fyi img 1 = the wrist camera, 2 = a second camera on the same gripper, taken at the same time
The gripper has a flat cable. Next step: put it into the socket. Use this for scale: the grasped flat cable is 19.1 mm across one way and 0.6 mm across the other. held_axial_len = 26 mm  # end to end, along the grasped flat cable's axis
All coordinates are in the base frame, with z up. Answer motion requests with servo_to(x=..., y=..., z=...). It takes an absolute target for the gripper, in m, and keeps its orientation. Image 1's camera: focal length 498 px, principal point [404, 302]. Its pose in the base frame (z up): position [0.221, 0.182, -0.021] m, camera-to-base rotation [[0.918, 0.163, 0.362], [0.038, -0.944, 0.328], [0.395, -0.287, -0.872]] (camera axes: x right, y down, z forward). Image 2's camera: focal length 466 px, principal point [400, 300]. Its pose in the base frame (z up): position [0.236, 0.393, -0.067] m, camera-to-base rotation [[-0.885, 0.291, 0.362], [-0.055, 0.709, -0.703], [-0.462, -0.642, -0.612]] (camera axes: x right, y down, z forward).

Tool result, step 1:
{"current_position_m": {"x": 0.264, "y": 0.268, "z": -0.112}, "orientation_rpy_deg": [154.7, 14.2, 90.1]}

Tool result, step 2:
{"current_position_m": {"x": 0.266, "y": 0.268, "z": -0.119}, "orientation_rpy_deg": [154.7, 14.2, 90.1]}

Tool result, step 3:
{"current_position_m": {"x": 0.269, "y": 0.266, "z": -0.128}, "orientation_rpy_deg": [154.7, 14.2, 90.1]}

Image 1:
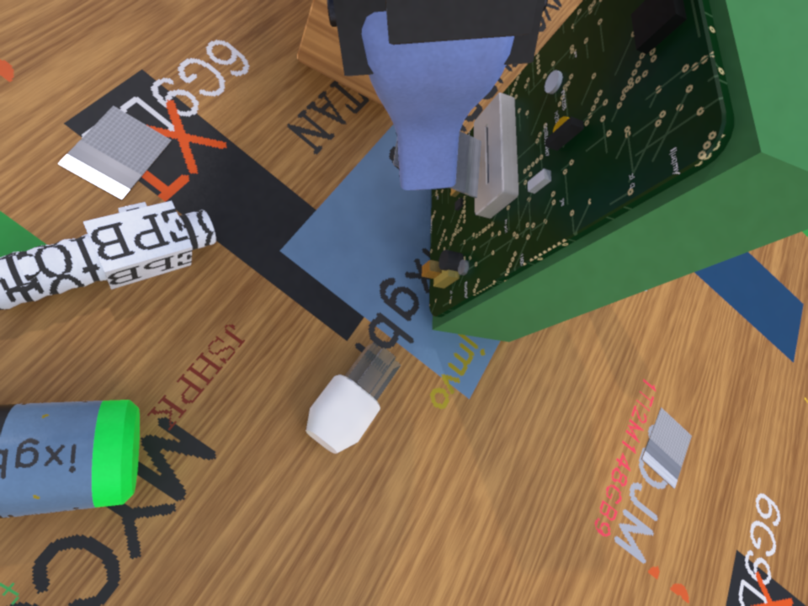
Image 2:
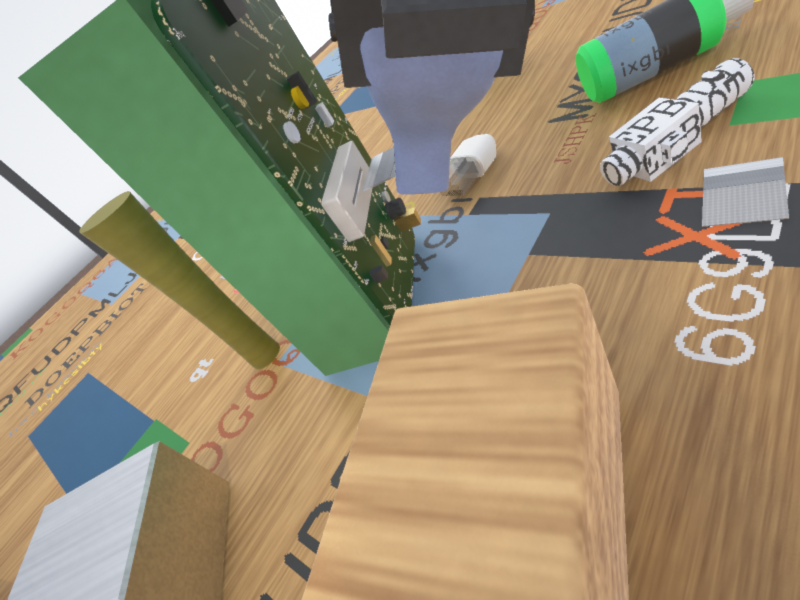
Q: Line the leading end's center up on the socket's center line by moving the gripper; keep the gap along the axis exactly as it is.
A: servo_to(x=0.269, y=0.272, z=-0.128)
